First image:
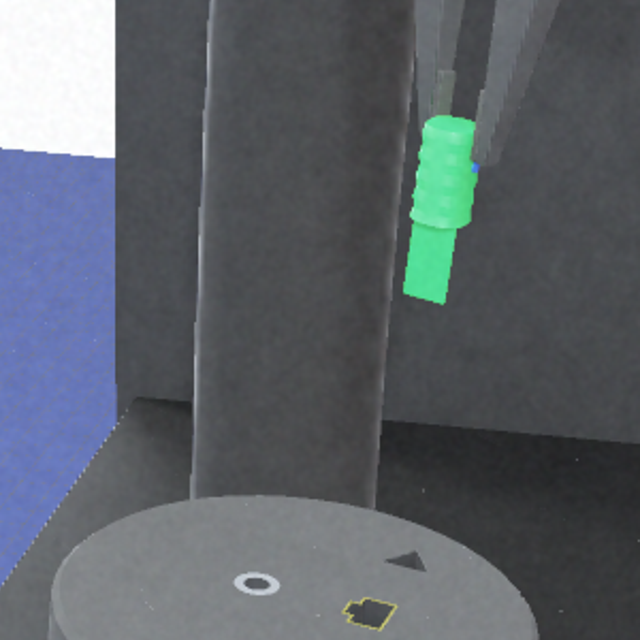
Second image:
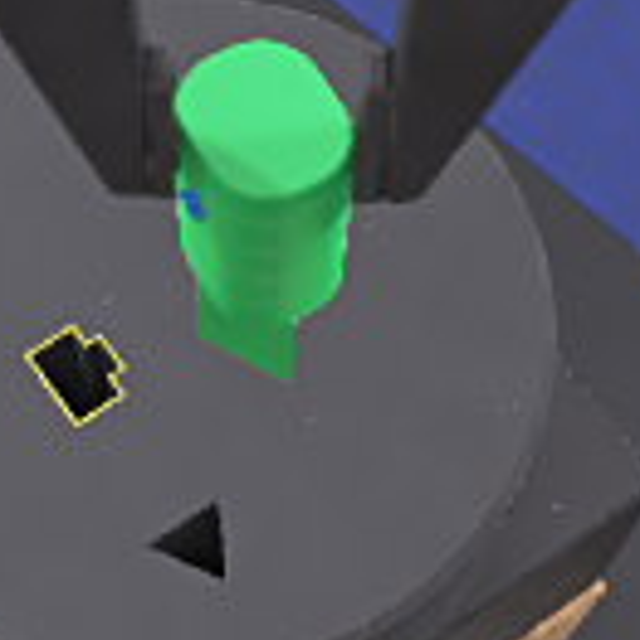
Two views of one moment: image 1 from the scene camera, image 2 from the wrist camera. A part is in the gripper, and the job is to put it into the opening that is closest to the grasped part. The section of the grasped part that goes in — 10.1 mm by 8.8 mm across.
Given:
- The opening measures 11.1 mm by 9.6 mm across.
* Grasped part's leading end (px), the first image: (428, 295)
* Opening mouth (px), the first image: (409, 561)
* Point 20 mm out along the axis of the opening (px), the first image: (421, 484)
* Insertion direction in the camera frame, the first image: [-0.16, 0.91, 0.39]
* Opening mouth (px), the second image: (197, 541)
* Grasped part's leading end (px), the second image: (259, 337)
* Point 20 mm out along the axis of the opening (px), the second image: (193, 490)
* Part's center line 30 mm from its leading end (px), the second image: (262, 182)
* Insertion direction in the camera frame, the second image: [0.00, 0.41, 0.91]
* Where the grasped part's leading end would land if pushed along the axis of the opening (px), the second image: (253, 542)
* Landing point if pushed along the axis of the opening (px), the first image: (391, 547)
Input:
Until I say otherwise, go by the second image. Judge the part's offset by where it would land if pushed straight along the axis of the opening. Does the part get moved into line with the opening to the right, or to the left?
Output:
left
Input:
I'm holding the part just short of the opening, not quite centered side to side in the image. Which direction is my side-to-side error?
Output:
Rightward.
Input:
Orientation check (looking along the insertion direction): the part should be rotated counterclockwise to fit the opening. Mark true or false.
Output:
True
